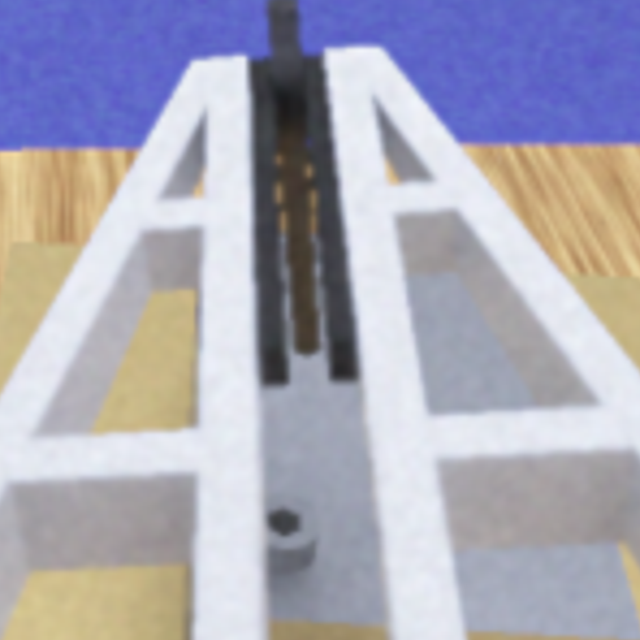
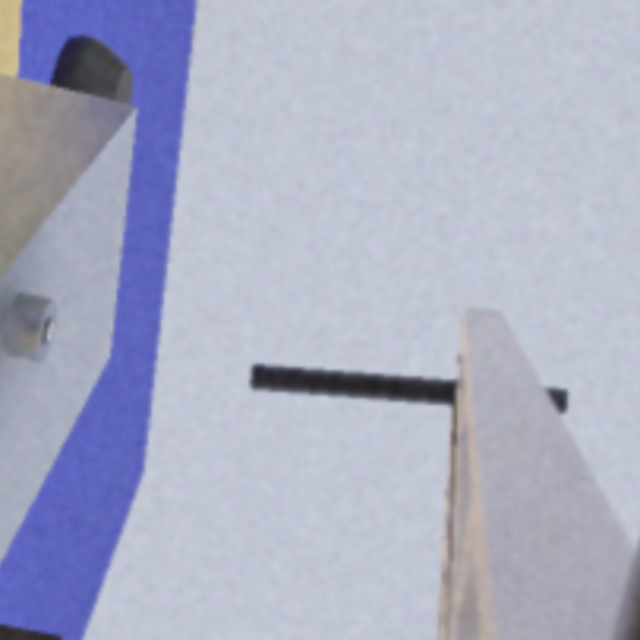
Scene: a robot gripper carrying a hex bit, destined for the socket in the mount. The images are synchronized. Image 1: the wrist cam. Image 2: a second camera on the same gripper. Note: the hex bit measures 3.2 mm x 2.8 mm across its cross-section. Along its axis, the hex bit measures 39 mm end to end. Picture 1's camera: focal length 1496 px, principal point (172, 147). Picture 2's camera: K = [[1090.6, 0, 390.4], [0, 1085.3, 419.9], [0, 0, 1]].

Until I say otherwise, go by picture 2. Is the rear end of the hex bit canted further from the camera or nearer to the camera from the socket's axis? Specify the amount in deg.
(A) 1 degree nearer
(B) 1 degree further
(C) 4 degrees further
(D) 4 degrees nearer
D
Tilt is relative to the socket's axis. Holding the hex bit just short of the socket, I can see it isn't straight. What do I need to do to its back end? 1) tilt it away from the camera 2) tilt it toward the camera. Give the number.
1
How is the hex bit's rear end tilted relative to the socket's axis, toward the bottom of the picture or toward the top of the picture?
Up
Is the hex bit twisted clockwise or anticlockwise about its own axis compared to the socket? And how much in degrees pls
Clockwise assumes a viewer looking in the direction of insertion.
Unclear from this view: somewhere between 9 degrees clockwise and 34 degrees anticlockwise. A closer look or another angle would help.
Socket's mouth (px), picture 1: (283, 520)
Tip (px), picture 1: (307, 347)
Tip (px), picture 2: (251, 376)
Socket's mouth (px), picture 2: (47, 331)
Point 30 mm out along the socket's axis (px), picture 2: (292, 385)
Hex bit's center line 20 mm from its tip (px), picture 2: (414, 389)
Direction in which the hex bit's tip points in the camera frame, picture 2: [-1.00, -0.08, -0.02]
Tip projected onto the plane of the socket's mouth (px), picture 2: (47, 331)
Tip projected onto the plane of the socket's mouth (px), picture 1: (283, 520)
